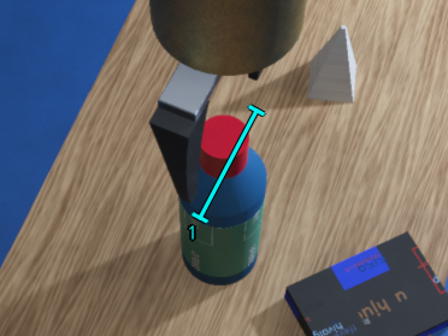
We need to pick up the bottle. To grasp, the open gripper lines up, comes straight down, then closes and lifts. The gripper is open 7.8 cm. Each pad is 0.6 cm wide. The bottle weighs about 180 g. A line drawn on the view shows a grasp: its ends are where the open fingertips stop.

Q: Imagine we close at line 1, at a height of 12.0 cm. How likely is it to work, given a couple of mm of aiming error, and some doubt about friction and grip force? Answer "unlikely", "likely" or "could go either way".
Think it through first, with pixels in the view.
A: Open fingertips: [200, 217] and [256, 110]
Way in: clear.
The fingers overlap it by 2.6 cm from their tips.
Width at the pads: 3.0 cm
Once gripped, the pads press on it about 30° from head-on.
Weight: about 180 g
Center of mass: [221, 209], 0.4 cm horizontally from the middle of where it's gripped
The pads can hold that.
Answer: likely
